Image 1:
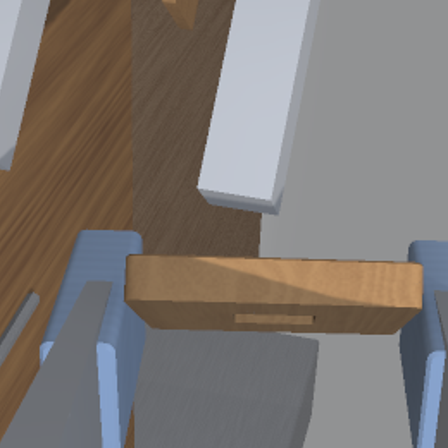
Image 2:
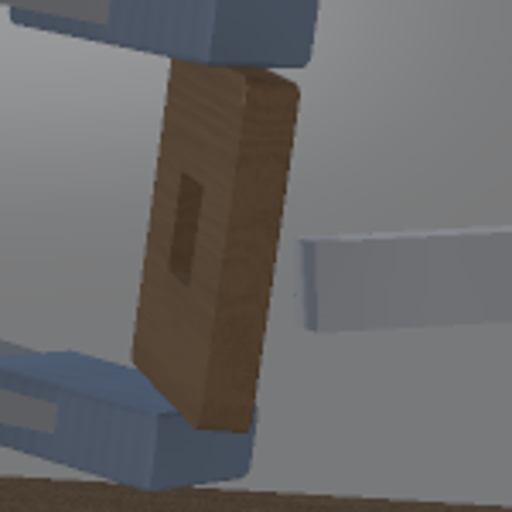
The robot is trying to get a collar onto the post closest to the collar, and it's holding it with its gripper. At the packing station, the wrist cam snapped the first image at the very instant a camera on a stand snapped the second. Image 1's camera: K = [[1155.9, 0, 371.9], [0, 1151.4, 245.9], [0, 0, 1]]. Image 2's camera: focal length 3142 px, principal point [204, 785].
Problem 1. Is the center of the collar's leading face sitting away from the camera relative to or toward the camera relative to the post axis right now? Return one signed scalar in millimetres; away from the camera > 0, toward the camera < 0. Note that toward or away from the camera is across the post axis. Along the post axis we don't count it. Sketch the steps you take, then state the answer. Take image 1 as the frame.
Image 1: leading end at [275, 278], post at [239, 202]
Image 2: leading end at [236, 234], post at [305, 284]
Let g be the gap along the axis, d the offset away from image 1's camera, and s the offset to the right in image 1
s ≈ 7.2 mm
In image 1 it looks 9.8 mm out along the axis: 0.98 g + 0.19 d = 9.8
In image 2 it looks 7.5 mm out along the axis: 0.97 g - 0.24 d - 0.06 s = 7.5
Solving: g = 9.2 mm, d = 4.1 mm
So: +4.1

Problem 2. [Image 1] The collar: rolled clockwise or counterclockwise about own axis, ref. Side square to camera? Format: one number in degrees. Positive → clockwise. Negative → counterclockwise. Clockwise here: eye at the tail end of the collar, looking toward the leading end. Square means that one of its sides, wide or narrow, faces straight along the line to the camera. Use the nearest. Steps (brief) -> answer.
Across its leading end, its midline runs from [140, 274] to [407, 282]
Square to the camera, that would run from [140, 274] to [407, 282]
So it's rolled about 0°
So: 0

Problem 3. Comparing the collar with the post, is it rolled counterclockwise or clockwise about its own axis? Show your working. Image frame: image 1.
Across its leading end, its midline runs from [140, 274] to [407, 282]
Matched to the post, that would run from [143, 276] to [408, 280]
So it's rolled about 6° clockwise
So: Clockwise

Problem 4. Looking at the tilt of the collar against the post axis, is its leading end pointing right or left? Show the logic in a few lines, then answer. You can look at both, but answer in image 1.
Leading end at [275, 278]
10 mm back along its center line: [273, 347]
If it were straight, that would be at [262, 346]
The difference has a component of 10.9 px right
At about 7.02 px/mm, that's 10.9 / 7.02 = 1.6 mm
Its tail end leans asin(1.6 / 10) = 9° that way, so its leading end points left
So: Left
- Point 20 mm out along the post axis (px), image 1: [211, 340]
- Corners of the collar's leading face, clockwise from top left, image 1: [124, 252], [424, 261], [393, 298], [154, 291]
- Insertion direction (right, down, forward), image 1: [0.17, -0.97, 0.17]
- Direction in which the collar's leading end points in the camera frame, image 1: [0.02, -0.99, 0.17]
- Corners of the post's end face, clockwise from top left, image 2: [292, 237], [315, 242], [317, 333], [295, 325]
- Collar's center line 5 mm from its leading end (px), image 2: [193, 230]
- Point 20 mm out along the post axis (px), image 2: [136, 294]
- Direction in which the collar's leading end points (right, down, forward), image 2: [0.97, 0.06, 0.25]
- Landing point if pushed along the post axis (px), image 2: [314, 230]
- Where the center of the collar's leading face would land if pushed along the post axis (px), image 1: [287, 217]

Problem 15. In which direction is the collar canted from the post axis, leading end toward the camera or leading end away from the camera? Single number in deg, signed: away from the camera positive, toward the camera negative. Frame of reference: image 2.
+1
